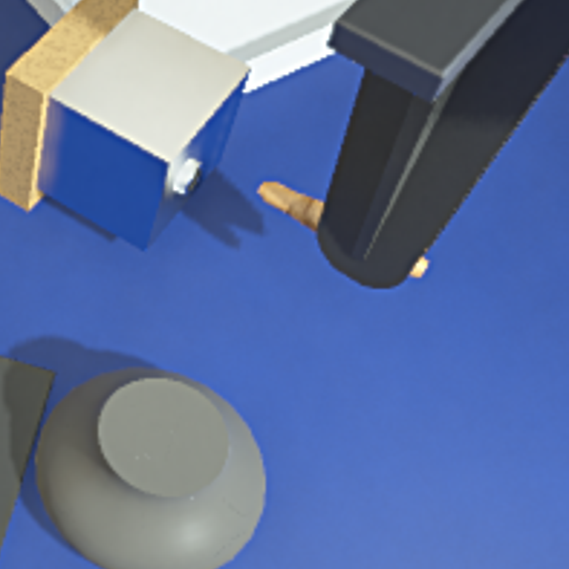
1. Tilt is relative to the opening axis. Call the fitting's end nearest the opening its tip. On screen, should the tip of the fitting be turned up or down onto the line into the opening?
up

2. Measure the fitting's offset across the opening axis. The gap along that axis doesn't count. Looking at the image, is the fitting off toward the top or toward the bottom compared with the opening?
It's off toward the top of the image.
